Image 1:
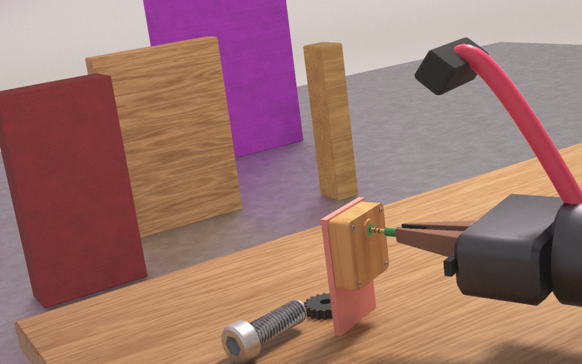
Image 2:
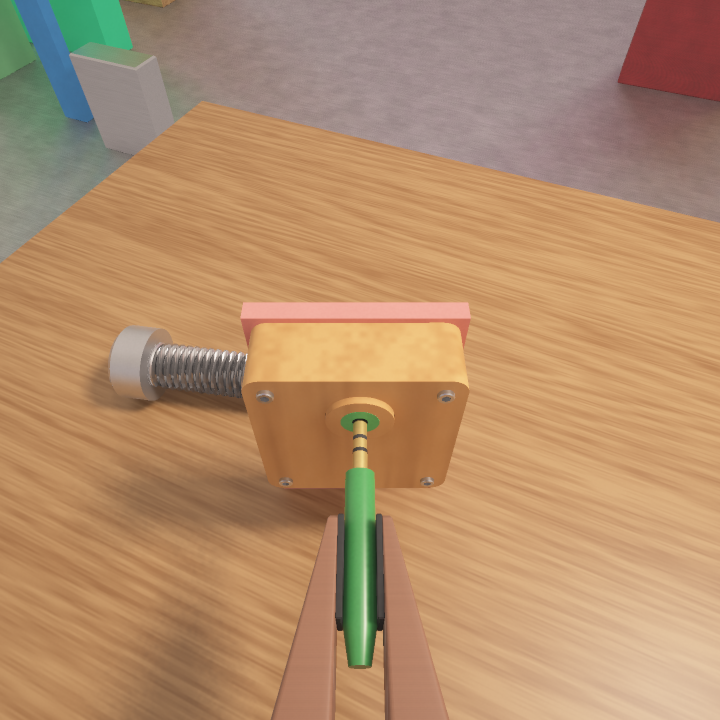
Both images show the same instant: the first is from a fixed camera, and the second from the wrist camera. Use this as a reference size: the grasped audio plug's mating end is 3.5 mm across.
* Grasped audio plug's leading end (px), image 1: (370, 229)
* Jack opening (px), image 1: (370, 229)
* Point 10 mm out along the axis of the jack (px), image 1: (381, 231)
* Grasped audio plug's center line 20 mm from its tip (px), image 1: (393, 232)
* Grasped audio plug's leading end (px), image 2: (359, 422)
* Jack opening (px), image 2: (359, 422)
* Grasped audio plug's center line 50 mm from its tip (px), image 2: (359, 644)
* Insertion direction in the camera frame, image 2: [0.00, -0.79, 0.61]
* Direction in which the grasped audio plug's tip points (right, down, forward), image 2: [0.00, -0.79, 0.61]
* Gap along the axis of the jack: 0.2 mm
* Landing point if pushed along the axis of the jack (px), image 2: (359, 422)
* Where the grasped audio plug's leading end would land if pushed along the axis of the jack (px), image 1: (370, 229)
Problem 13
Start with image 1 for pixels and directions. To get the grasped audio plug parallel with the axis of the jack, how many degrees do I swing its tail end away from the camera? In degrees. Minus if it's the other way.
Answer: 0
